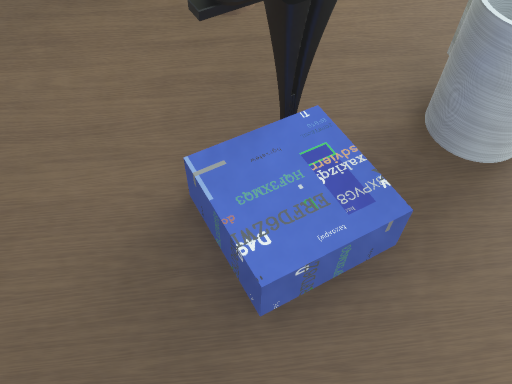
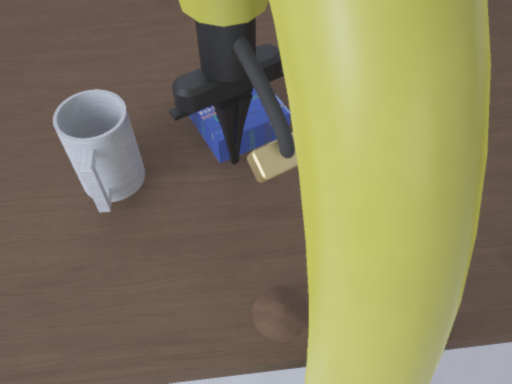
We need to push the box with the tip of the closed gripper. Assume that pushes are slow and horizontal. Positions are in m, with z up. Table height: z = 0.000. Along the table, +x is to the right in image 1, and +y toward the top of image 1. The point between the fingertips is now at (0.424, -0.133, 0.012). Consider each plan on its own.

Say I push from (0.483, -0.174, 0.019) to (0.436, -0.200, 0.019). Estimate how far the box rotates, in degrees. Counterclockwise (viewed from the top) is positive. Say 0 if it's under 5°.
0

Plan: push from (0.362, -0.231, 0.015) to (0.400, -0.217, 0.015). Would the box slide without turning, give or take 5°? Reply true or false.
true

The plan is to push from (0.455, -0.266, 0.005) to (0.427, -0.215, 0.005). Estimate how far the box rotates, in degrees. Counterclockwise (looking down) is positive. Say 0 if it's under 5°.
0

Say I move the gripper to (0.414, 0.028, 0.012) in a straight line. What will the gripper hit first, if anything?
Nothing

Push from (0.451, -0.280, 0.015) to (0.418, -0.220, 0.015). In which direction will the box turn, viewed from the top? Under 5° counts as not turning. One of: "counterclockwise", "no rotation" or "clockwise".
clockwise

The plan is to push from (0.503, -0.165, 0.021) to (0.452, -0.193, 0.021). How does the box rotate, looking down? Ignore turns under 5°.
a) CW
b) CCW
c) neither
c

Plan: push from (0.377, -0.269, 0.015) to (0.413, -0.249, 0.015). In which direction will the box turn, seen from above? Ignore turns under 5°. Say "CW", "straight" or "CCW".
CCW

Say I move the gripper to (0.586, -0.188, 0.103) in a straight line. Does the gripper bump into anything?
Yes

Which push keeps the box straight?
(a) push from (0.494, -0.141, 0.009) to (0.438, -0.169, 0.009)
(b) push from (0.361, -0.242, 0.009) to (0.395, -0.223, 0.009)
(b)

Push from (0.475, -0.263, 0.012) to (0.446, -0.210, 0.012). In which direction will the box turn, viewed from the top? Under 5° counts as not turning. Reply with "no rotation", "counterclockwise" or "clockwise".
counterclockwise
